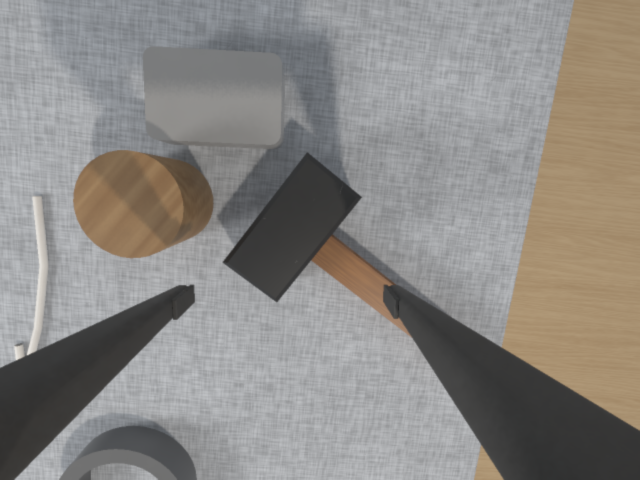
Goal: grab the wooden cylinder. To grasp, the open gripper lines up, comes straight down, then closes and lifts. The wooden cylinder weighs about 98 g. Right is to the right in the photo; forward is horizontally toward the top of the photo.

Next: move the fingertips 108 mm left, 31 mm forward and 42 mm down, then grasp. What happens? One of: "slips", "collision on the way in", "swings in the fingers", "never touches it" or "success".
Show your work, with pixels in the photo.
Open fingertips: (37, 223) and (196, 224)
Their height above the table: 40 mm
Way in: clear.
The fingers overlap it by 18 mm from their tips.
Width at the pads: 54 mm
Once gripped, the pads press on it about 25° from head-on.
Weight: about 98 g
Center of mass: (153, 202), 13 mm horizontally from the middle of where it's gripped
The pads can hold that.
Answer: success

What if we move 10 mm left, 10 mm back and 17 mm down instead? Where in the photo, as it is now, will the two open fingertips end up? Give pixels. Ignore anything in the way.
(188, 300) and (358, 299)

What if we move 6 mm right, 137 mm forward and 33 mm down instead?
(210, 29) and (387, 33)

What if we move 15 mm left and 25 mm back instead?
(168, 340) and (353, 339)
